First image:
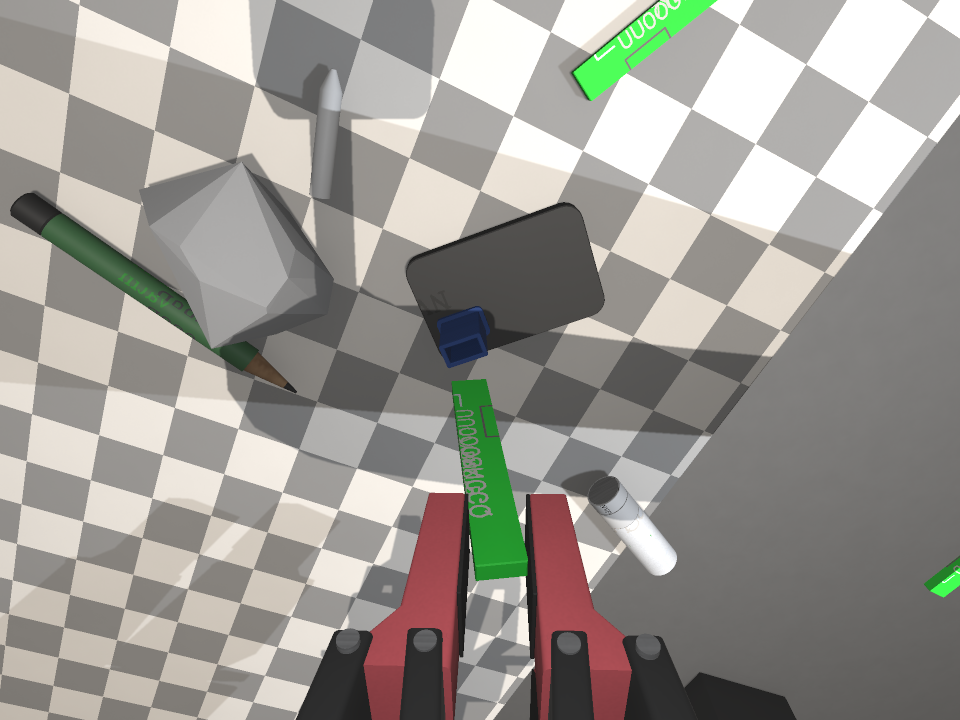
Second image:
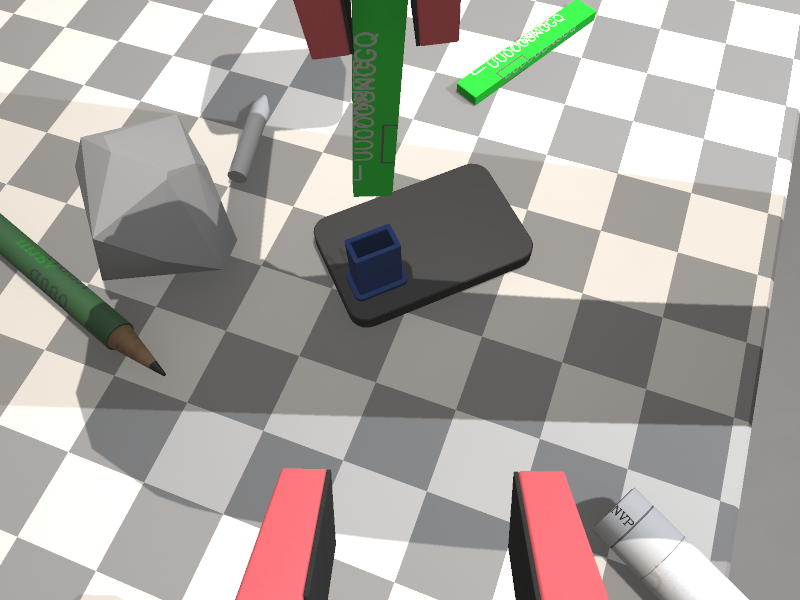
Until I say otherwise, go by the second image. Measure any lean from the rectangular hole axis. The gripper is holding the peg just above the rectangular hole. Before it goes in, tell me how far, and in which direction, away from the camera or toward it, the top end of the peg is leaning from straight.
2 degrees, toward the camera

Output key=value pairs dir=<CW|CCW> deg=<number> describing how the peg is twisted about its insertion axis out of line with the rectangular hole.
dir=CW deg=19

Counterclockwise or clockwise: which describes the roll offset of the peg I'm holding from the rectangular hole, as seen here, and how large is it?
Clockwise, 19°.

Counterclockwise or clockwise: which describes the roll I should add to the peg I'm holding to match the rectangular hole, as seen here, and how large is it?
Counterclockwise, 19°.

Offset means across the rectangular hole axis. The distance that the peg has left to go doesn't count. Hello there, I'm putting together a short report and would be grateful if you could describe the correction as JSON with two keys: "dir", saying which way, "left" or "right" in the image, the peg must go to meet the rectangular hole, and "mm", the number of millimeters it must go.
{"dir": "left", "mm": 2}

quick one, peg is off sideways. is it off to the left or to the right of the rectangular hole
to the right

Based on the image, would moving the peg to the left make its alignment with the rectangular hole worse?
No

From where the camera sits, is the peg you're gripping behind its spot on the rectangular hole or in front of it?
Behind

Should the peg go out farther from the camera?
No

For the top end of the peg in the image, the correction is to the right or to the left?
left
